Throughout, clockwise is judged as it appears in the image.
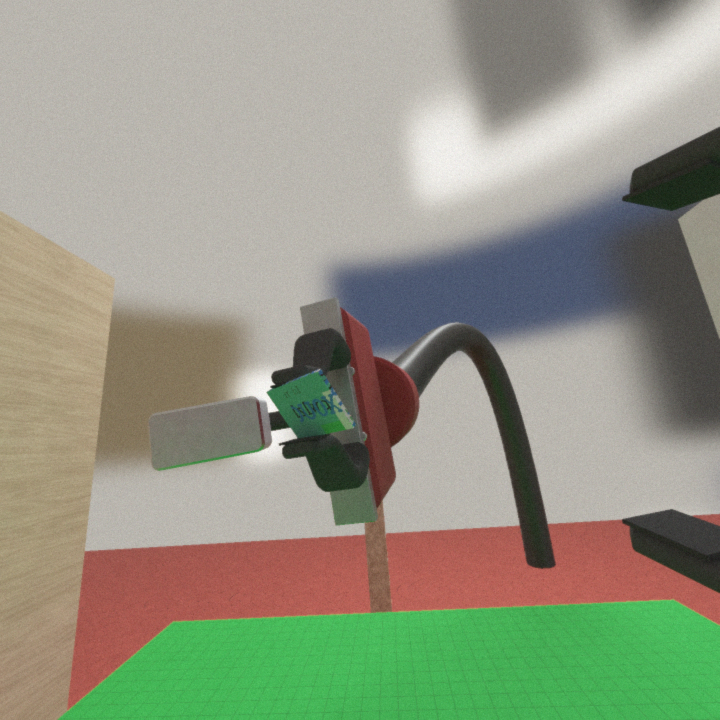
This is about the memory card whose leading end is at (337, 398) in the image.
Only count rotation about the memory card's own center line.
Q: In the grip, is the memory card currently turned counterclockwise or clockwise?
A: Counterclockwise
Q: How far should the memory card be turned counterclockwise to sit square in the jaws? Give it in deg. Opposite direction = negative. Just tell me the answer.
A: -29
